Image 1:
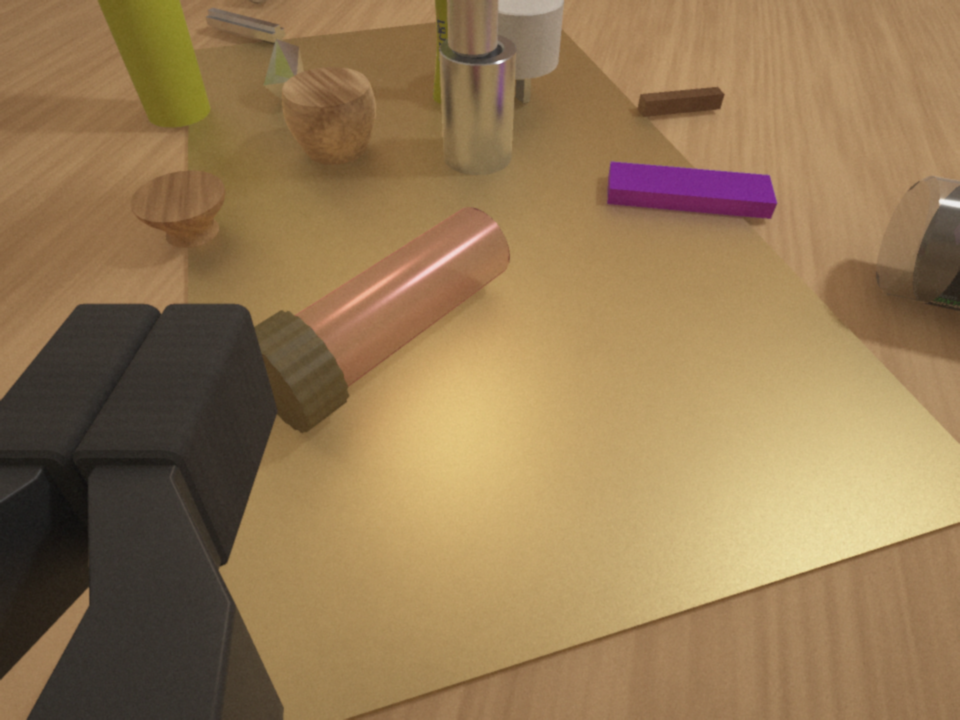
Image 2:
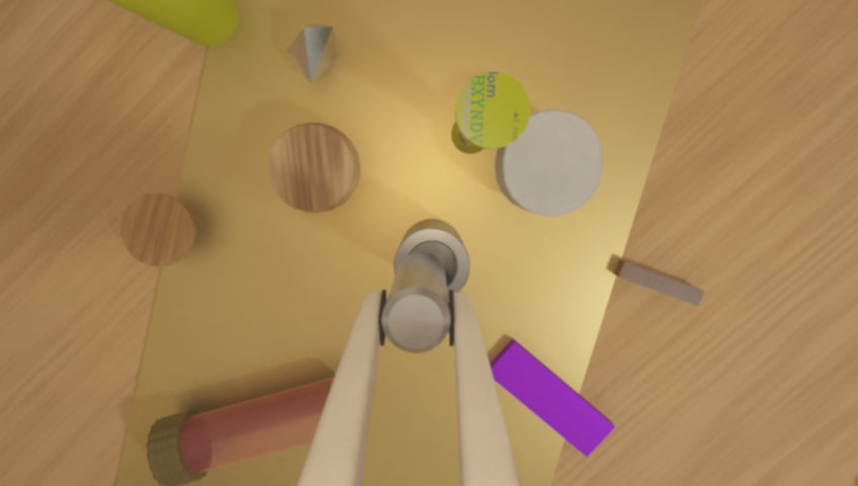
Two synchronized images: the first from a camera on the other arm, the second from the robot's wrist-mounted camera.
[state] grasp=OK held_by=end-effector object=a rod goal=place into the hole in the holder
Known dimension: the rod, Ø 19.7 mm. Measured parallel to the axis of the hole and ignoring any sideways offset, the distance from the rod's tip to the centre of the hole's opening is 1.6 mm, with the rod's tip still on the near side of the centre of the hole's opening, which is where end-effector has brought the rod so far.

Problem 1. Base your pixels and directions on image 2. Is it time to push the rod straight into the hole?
No. Shift the rod 4.4 mm right and 3.2 mm up in the image. Then guide it straight in.
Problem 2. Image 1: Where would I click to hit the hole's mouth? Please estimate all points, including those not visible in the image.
x=477, y=47
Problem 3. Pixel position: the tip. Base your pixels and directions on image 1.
x=472, y=48
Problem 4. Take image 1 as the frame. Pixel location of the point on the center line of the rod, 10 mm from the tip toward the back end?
x=472, y=22
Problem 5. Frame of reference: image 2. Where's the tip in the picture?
x=421, y=274
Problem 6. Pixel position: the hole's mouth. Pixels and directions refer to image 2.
x=431, y=266
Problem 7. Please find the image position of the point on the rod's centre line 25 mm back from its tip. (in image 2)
x=419, y=287
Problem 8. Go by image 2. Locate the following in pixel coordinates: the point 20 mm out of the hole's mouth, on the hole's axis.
x=431, y=274
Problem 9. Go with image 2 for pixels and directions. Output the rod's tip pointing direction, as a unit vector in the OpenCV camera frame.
[0.01, -0.13, 0.99]
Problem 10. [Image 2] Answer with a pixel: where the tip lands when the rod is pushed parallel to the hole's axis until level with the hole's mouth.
x=421, y=274
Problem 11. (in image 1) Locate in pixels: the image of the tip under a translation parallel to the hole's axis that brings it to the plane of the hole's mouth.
x=472, y=52
